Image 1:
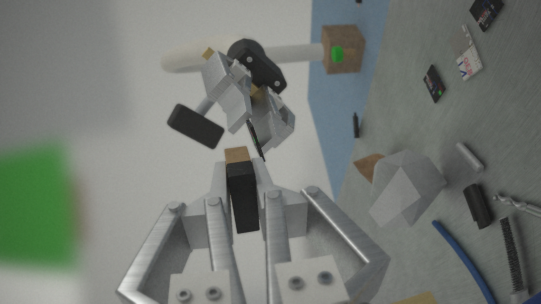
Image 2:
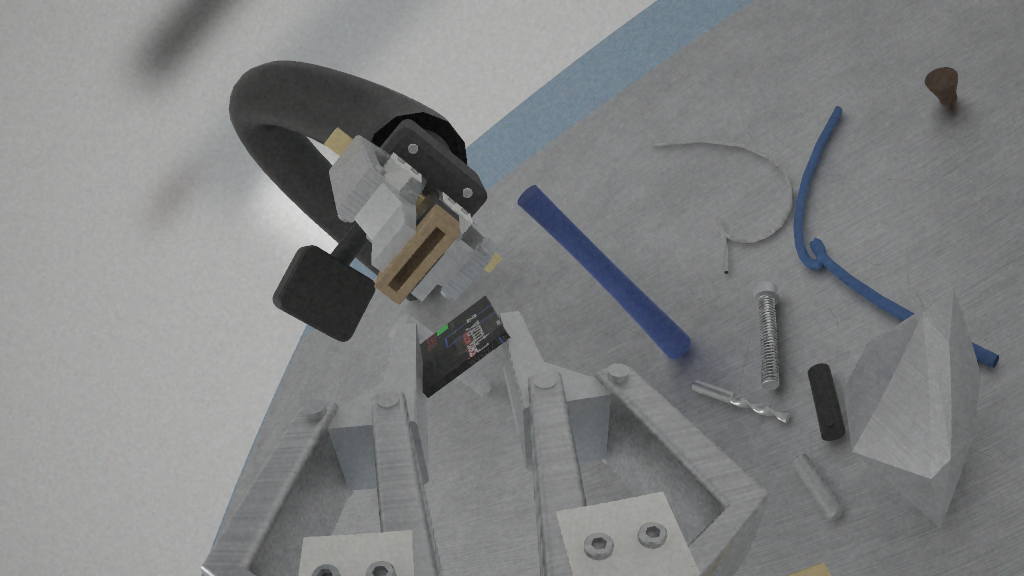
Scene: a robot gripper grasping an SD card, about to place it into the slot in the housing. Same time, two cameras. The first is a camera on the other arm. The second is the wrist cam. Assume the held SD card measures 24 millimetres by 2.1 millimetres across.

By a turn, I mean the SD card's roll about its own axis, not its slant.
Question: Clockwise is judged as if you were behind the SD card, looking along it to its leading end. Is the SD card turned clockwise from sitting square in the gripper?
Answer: no
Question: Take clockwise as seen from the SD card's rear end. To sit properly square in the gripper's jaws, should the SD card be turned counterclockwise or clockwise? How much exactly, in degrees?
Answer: clockwise, 30°
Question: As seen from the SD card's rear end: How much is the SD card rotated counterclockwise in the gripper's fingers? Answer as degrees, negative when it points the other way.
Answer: 30
